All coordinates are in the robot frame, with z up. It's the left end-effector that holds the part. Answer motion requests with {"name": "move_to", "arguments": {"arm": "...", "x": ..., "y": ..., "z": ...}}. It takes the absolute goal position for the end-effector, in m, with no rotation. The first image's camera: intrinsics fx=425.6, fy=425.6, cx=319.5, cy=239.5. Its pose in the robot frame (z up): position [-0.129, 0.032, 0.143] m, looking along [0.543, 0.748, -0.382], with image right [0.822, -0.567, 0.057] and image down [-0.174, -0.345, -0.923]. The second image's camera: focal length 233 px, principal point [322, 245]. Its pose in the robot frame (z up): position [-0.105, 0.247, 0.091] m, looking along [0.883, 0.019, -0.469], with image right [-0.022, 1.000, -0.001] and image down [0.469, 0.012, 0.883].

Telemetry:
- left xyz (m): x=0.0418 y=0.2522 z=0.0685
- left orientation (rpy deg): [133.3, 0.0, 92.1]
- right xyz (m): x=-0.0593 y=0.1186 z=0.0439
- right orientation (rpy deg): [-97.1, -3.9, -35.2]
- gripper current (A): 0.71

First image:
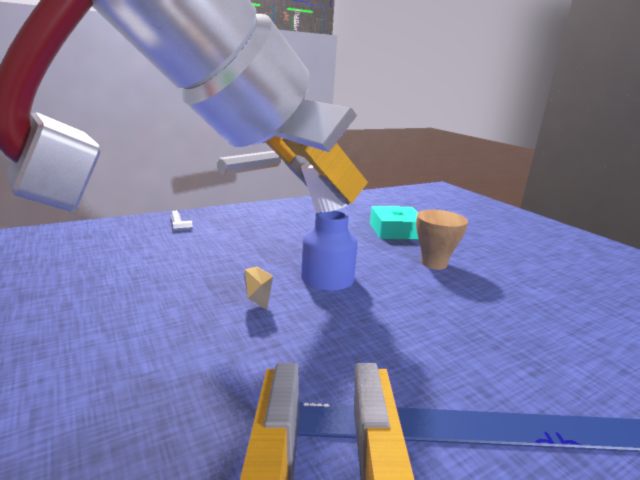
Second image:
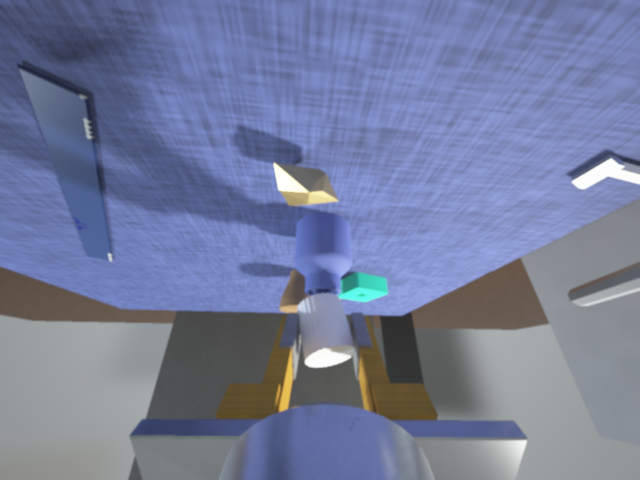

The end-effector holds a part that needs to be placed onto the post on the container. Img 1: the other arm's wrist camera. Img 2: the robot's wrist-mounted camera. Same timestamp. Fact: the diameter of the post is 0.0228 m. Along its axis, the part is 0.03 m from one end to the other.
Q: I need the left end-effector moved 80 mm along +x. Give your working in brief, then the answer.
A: Now at x=0.0418 y=0.2522 z=0.0685
Move by x=0.0800 y=0.0000 z=0.0000
x: 0.0418 + 0.0800 = 0.1218
y: 0.2522 + 0.0000 = 0.2522
z: 0.0685 + 0.0000 = 0.0685
Answer: {"name": "move_to", "arguments": {"arm": "left", "x": 0.1218, "y": 0.2522, "z": 0.0685}}
